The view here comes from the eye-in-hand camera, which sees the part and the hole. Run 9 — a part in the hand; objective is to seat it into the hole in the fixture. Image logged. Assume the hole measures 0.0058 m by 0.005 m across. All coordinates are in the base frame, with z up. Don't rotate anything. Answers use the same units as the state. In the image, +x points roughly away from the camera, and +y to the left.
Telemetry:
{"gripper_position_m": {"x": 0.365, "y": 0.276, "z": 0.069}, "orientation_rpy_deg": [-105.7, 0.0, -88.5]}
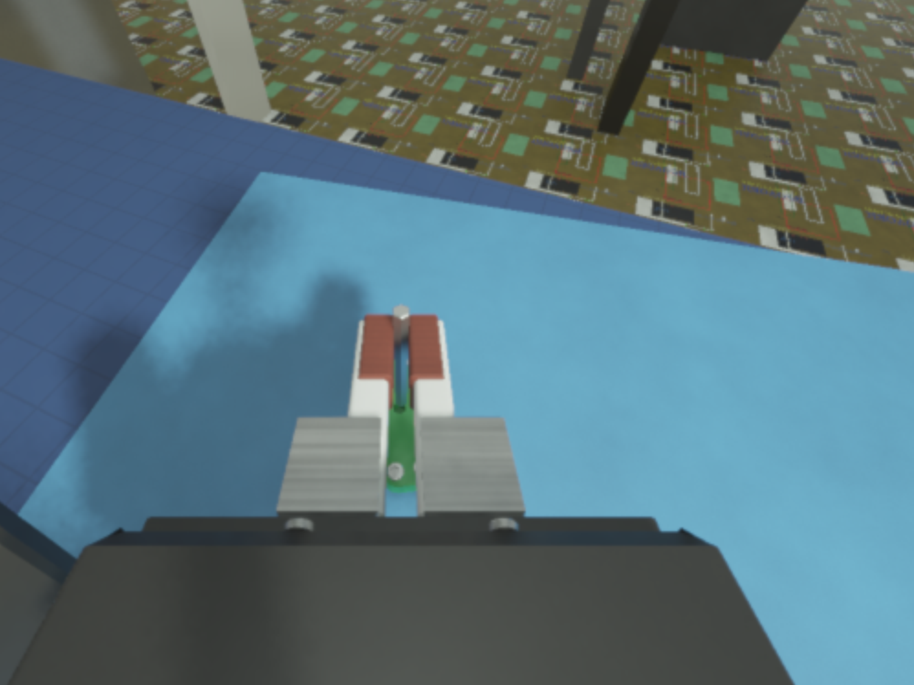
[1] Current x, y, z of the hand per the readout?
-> {"x": 0.365, "y": 0.276, "z": 0.069}
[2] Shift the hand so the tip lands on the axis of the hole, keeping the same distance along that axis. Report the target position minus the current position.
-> {"x": 0.003, "y": 0.001, "z": 0.000}
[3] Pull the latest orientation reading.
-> [-105.7, 0.0, -88.5]
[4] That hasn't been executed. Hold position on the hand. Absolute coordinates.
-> {"x": 0.365, "y": 0.276, "z": 0.069}
